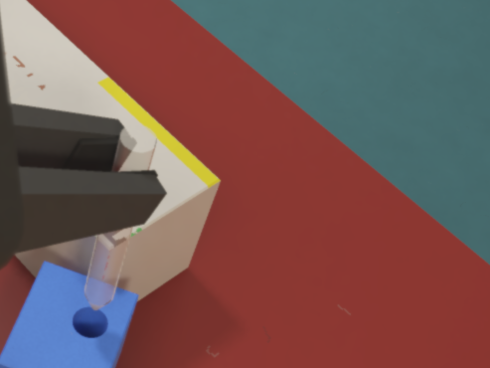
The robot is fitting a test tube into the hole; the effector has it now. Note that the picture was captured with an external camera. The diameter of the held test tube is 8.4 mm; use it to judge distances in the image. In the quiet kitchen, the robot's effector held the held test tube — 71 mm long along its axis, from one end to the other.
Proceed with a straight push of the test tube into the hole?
Yes. It's lined up and straight, so push it straight in.
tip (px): (95, 307)
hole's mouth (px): (90, 322)
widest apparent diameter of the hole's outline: 36 px
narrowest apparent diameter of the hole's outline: 31 px
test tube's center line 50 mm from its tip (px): (123, 197)
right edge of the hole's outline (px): (107, 326)
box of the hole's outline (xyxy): [72, 307, 108, 338]
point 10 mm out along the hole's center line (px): (94, 303)
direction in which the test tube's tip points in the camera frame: [-0.14, 0.60, 0.78]
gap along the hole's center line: 7.5 mm
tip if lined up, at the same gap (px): (93, 308)
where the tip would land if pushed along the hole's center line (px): (91, 320)
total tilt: 0°
